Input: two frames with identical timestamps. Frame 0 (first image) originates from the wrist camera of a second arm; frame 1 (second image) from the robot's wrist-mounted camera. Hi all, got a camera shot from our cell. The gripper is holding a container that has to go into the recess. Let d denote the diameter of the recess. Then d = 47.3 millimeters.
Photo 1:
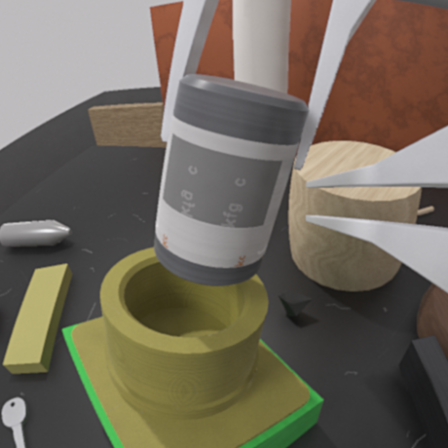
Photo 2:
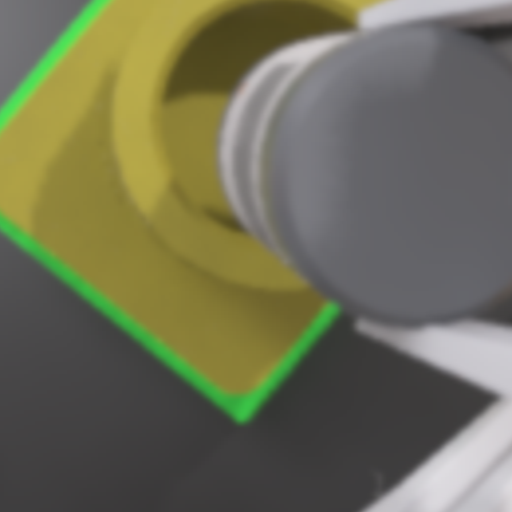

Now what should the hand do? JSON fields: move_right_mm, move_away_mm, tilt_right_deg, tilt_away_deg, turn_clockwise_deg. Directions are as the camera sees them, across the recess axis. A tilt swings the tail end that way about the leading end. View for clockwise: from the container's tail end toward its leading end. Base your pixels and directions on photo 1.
{"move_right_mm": -7.3, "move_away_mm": -2.7, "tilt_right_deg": -4, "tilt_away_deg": 1, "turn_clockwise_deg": 0}
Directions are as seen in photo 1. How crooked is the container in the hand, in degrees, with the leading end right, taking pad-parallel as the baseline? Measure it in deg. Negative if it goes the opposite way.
-4
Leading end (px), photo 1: [207, 255]
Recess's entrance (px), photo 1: [184, 289]
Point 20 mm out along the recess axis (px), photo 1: [188, 244]
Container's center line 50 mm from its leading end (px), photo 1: [237, 120]
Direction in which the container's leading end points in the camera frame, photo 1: [-0.25, 0.81, 0.54]
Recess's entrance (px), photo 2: [286, 119]
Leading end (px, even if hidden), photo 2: [325, 151]
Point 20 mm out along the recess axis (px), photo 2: [306, 114]
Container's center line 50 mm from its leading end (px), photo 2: [402, 173]
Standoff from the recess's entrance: 14.4 mm
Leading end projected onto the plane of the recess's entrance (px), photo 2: [309, 152]
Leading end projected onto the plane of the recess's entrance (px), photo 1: [203, 286]
